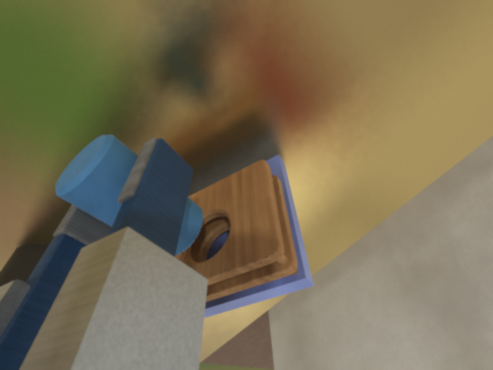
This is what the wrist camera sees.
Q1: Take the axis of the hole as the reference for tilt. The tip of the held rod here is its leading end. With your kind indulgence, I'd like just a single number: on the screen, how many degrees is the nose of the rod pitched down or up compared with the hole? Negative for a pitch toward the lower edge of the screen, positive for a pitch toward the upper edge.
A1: +1.5°

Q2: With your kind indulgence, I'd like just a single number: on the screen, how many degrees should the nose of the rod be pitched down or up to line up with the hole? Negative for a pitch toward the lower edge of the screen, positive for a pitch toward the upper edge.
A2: -1.5°

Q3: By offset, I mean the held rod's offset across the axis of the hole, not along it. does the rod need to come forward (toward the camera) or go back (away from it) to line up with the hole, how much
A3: back, 5.3 mm

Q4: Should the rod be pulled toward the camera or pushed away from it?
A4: pushed

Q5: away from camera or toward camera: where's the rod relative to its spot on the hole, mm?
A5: toward camera, 5.3 mm

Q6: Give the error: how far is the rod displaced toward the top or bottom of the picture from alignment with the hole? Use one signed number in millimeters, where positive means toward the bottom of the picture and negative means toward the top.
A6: +6.1 mm

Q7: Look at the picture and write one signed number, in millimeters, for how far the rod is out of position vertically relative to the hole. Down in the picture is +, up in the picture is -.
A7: +6.1 mm

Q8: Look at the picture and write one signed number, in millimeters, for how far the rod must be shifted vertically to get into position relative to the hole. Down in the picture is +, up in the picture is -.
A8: -6.1 mm
